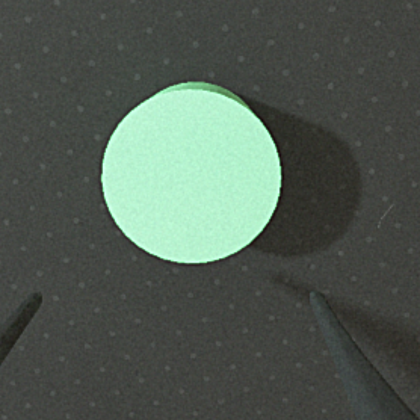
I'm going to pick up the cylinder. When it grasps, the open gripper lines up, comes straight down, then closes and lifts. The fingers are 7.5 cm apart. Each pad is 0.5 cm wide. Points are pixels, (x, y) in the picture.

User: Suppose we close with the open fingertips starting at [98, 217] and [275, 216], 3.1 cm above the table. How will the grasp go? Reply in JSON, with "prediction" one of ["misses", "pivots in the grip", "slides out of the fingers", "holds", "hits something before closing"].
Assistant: {"prediction": "slides out of the fingers"}
